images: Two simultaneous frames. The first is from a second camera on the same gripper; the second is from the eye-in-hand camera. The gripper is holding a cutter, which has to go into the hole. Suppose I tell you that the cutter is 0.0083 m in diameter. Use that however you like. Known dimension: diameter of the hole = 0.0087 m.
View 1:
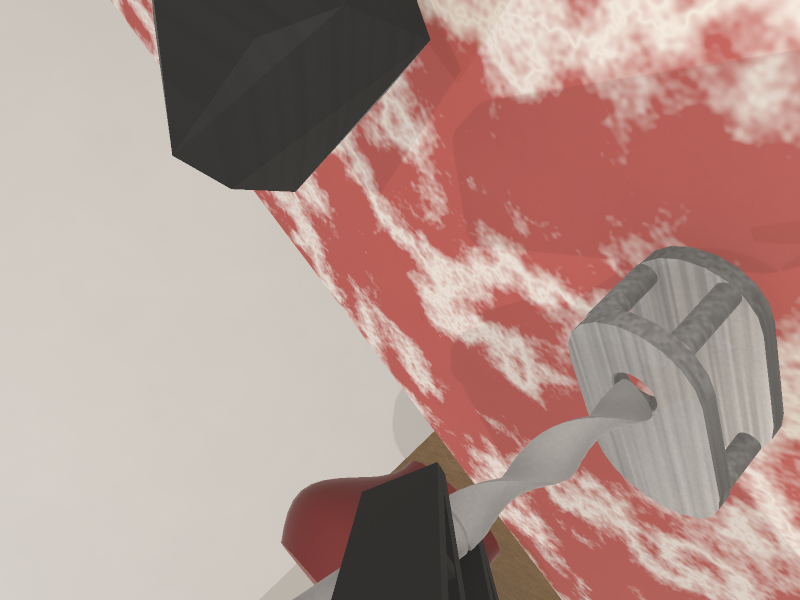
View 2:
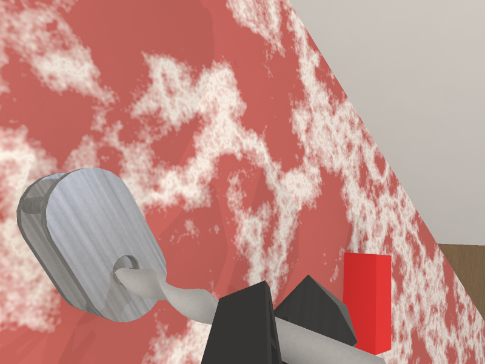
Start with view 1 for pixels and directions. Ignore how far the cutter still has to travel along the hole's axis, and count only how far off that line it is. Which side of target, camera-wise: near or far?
Near.
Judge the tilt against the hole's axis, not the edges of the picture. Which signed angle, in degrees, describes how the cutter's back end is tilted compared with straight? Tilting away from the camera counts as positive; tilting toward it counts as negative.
-11°
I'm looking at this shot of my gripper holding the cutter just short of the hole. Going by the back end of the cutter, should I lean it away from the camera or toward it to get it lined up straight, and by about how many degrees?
Away from the camera, 11°
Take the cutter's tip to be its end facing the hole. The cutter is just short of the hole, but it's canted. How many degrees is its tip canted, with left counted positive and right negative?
-10°
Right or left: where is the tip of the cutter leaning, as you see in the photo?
right
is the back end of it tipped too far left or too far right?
left
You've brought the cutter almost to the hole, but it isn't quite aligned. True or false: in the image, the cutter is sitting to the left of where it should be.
False
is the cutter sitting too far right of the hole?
yes
